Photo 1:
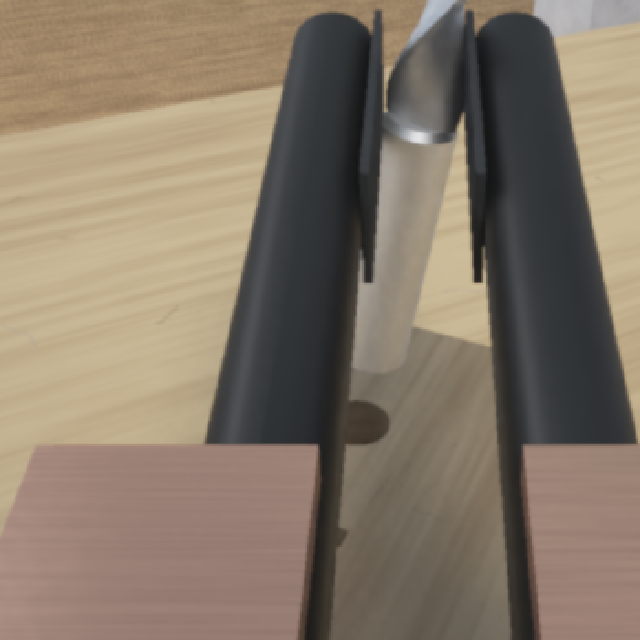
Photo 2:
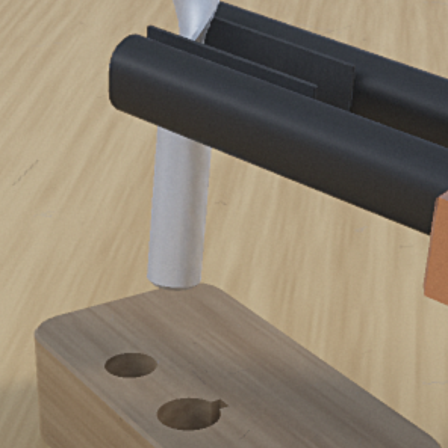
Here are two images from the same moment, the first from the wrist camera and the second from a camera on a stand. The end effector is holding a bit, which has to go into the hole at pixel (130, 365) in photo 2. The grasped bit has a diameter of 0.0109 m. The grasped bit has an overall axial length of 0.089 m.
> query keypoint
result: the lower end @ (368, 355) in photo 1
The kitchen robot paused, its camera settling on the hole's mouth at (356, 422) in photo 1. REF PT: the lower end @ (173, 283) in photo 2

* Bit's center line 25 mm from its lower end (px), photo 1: (400, 212)
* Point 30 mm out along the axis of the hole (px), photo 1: (362, 269)
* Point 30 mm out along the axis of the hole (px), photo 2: (127, 236)
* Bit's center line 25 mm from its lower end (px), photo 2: (182, 164)
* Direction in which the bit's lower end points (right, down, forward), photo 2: [-0.08, 0.94, 0.32]
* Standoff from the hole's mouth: 22 mm
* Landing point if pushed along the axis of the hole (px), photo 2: (175, 376)
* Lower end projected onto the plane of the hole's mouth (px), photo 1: (364, 468)
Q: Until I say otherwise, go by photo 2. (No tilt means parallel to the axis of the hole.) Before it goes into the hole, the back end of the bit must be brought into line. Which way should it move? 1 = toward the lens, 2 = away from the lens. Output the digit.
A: 1
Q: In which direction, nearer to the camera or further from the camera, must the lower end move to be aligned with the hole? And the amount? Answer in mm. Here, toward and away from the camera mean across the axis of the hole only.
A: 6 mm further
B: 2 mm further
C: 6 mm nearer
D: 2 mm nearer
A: A
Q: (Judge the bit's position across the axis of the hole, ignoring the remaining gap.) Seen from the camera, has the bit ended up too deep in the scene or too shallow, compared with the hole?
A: Too shallow
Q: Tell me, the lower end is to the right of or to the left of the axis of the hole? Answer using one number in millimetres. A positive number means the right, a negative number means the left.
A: +9
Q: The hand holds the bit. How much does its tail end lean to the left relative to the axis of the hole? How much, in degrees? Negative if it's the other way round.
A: -5.0
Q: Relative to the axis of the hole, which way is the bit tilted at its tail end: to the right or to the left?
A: Right
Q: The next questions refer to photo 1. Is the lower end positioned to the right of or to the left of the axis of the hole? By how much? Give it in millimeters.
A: 1 mm right
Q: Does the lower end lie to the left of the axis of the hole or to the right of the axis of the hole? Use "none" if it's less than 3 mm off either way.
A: none
